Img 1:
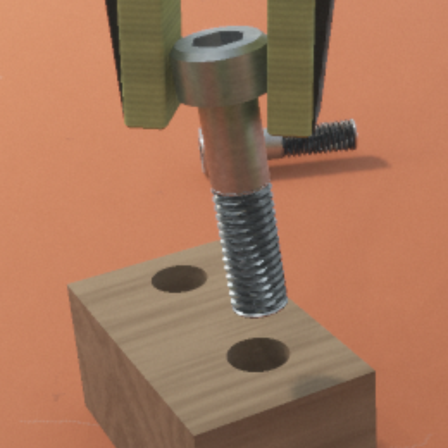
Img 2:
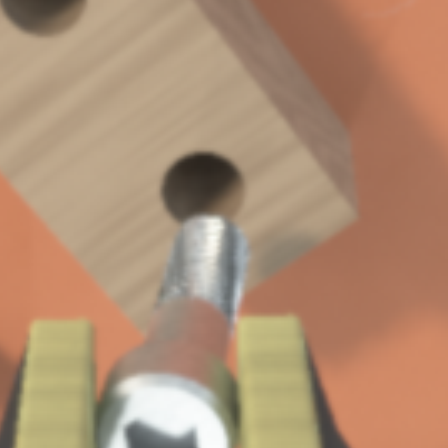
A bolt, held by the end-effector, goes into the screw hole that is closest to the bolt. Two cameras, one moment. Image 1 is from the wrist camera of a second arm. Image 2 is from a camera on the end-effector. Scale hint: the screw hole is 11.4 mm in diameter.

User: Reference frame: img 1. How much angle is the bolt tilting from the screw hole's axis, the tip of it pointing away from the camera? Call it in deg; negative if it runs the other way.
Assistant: -1
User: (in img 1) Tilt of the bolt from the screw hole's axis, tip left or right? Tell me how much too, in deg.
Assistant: Right, 5°
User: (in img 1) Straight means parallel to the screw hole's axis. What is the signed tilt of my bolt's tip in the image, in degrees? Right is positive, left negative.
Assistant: 5°
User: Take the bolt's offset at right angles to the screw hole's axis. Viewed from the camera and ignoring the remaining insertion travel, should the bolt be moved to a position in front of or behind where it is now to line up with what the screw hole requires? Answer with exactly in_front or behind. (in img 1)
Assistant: behind
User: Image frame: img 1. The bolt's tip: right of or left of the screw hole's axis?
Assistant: Right
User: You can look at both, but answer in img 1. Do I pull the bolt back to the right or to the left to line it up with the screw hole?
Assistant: left
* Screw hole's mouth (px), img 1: (258, 354)
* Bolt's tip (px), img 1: (260, 305)
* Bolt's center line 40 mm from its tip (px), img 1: (224, 81)
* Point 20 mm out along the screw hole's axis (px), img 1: (251, 255)
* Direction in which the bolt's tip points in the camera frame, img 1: [0.15, 0.88, 0.44]
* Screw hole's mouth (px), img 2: (203, 191)
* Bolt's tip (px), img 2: (211, 248)
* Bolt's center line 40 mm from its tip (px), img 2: (170, 409)
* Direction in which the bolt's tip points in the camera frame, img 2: [0.13, -0.53, 0.84]
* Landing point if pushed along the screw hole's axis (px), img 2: (213, 209)
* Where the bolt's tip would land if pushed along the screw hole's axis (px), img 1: (263, 362)
